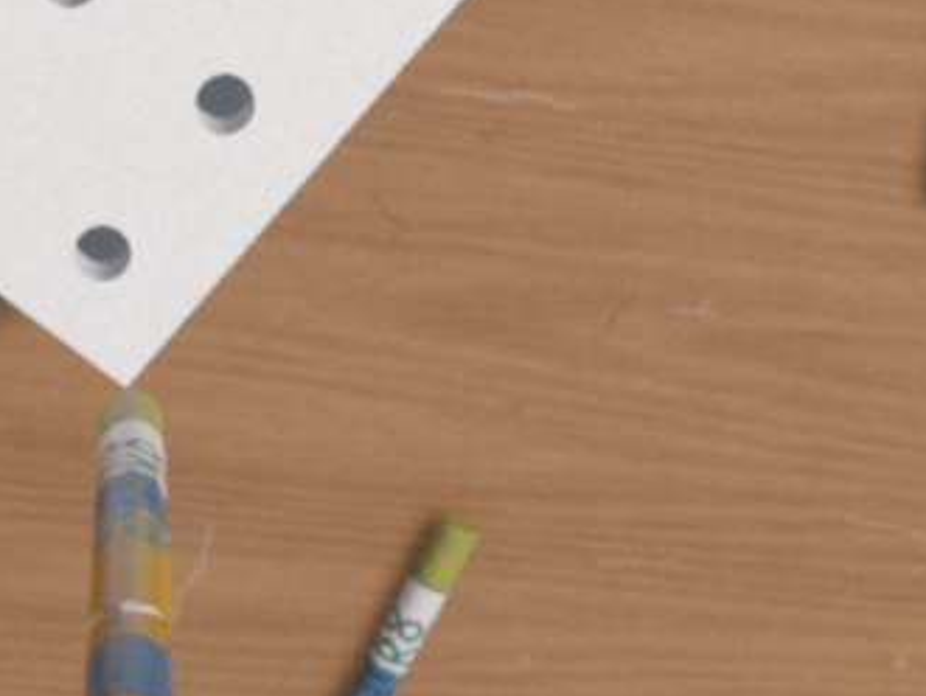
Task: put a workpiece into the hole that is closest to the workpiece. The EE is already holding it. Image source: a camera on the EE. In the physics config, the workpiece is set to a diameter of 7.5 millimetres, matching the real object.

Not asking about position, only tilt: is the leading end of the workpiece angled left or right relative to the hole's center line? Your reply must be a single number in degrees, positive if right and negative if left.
1
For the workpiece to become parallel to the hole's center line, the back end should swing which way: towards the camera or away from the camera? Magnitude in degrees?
away, 8°
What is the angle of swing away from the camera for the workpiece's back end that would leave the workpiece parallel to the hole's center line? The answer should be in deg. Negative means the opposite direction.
8
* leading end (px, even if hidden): (130, 419)
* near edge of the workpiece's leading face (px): (130, 396)
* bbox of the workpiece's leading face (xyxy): [107, 396, 153, 441]
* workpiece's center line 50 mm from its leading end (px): (129, 568)
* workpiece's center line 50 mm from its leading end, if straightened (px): (137, 636)
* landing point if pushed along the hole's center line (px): (125, 254)
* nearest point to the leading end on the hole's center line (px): (102, 418)
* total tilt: 8°
